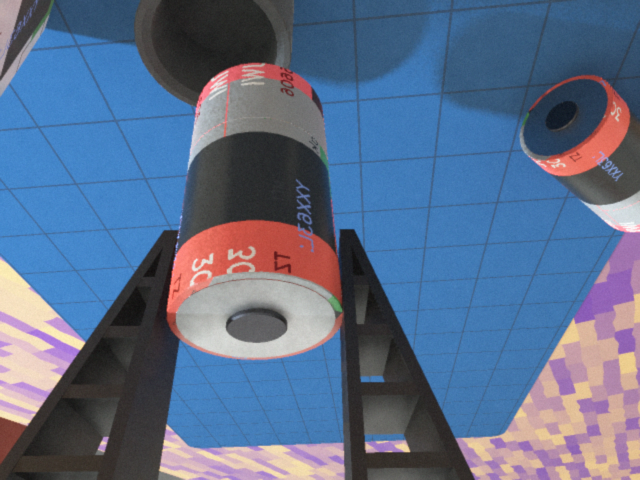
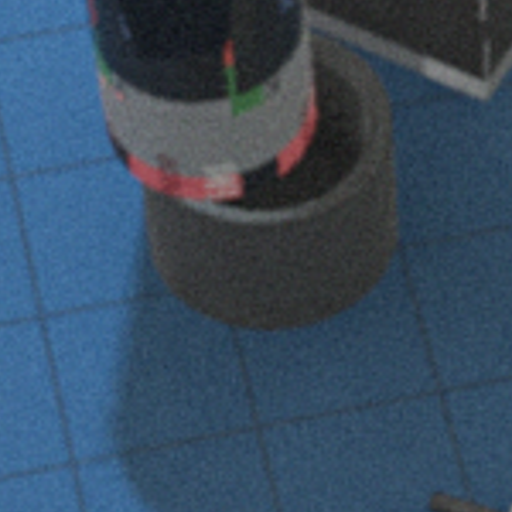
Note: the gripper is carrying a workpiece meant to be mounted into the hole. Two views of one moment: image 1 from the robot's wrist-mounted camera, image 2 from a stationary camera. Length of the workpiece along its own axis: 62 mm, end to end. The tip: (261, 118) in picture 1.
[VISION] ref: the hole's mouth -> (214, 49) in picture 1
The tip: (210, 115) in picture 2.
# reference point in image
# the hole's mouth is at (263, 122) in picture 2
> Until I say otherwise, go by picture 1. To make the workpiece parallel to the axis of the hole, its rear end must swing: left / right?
left

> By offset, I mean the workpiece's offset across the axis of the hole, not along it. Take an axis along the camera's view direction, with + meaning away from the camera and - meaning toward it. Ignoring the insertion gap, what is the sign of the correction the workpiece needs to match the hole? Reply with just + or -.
-

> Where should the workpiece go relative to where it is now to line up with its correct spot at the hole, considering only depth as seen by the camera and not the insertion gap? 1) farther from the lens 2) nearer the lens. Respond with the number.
2

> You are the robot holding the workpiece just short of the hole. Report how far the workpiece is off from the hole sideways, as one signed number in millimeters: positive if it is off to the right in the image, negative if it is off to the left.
+15 mm
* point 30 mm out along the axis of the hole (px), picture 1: (198, 117)
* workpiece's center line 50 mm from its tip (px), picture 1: (257, 275)
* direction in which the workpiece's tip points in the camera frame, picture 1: [-0.06, -0.79, 0.61]
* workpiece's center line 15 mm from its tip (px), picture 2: (203, 58)
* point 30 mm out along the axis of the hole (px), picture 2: (252, 1)
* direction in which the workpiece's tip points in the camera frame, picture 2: [-0.01, 0.51, 0.86]
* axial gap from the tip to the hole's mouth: 19 mm
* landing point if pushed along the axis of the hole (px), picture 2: (219, 190)
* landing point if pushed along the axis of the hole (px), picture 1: (265, 77)

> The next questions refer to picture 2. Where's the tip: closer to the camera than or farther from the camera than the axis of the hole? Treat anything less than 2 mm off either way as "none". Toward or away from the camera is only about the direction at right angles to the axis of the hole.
closer

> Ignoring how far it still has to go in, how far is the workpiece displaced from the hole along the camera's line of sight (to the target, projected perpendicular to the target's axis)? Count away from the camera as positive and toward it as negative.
-13 mm

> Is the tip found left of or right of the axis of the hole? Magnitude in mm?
left, 8 mm

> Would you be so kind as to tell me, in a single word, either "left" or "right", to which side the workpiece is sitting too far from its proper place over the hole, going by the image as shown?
left
